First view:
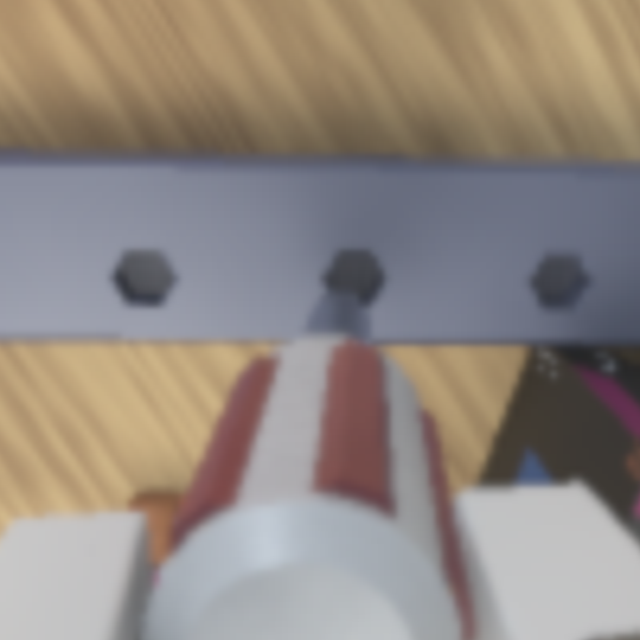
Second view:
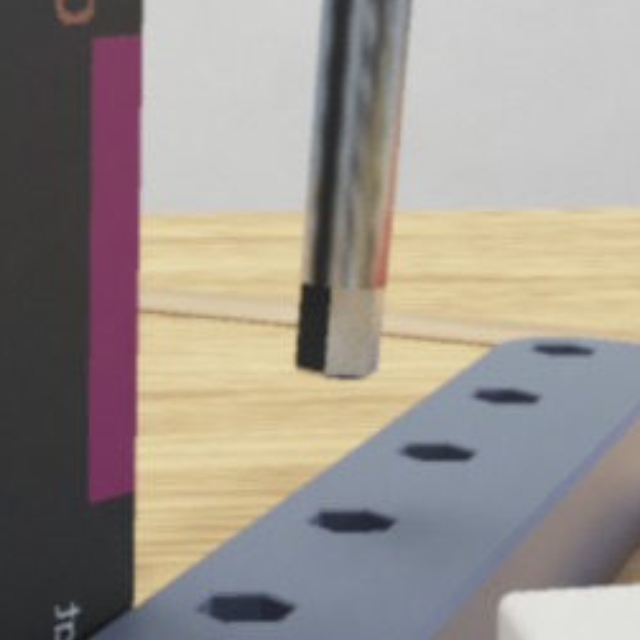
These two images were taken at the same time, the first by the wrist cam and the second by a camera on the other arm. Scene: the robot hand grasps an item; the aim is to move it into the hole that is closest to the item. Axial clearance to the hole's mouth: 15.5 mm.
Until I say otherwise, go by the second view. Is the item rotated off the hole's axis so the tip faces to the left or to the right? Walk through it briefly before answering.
Tip at (335, 373)
30 mm back along its center line: (358, 94)
If it were straight, that would be at (347, 95)
The difference has a component of 11.1 px to the right
At about 9.43 px/mm, that's 11.1 / 9.43 = 1.2 mm
Its back end leans asin(1.2 / 30) = 2° that way, so its tip points to the left
Answer: left

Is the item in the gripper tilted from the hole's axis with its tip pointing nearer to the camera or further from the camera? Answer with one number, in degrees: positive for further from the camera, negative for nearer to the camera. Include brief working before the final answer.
If it were straight, the item would be seen about 78° from end-on
It's seen about 81° from end-on
Its back end leans 81 - 78 = 3° further from the camera, so its tip points nearer to the camera
Answer: -3

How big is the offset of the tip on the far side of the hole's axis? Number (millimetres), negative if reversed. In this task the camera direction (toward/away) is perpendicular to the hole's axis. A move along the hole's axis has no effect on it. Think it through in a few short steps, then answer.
Tip at (335, 373), hole at (351, 520)
Gap along the axis ≈ 15.5 mm
Pushed straight in, it lands at (329, 509)
Its miss has a component of 9.8 px further from the camera
Scale that way ≈ 2.44 px/mm
Offset = 9.8 / 2.44 = 4.0 mm
Answer: 4.0
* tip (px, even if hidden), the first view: (339, 319)
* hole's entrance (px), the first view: (354, 280)
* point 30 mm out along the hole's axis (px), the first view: (366, 313)
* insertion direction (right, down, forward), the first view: [-0.07, -0.31, 0.95]
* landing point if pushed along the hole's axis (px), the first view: (335, 301)

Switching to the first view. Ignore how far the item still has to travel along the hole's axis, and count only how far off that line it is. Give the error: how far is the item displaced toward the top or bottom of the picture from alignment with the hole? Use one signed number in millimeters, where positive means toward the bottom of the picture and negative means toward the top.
+3.4 mm

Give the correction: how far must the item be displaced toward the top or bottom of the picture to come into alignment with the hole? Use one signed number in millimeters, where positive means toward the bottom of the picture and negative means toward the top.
-3.4 mm
